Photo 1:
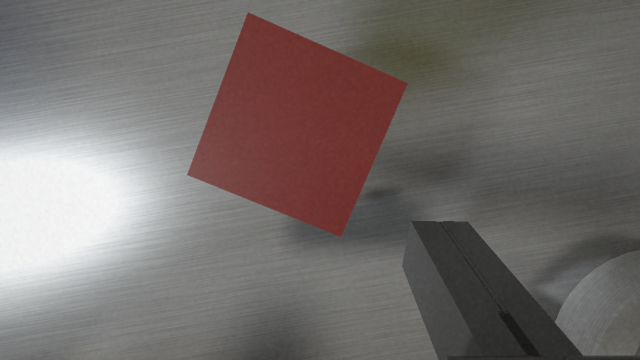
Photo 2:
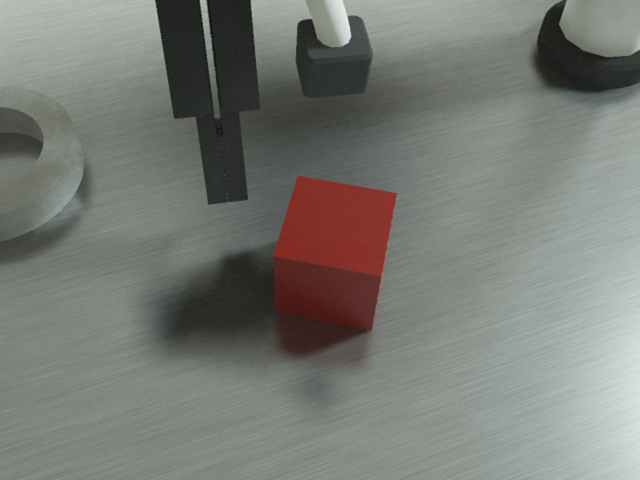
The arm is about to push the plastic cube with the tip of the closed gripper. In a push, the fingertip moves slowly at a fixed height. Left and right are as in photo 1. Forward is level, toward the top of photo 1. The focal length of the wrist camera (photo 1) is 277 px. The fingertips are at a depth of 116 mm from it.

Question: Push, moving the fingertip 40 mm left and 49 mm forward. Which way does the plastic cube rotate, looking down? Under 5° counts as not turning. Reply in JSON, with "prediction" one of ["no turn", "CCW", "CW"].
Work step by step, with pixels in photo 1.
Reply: The push goes from [433, 244] to [339, 125].
In photo 1, it goes mostly up.
The center of mass is at [300, 134].
The push's line passes right of the center of mass.
Pushing up, right of the center of mass, turns it counterclockwise.
Answer: {"prediction": "CCW"}

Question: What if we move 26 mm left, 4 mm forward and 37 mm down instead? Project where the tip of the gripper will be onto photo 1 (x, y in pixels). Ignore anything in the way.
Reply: [357, 215]
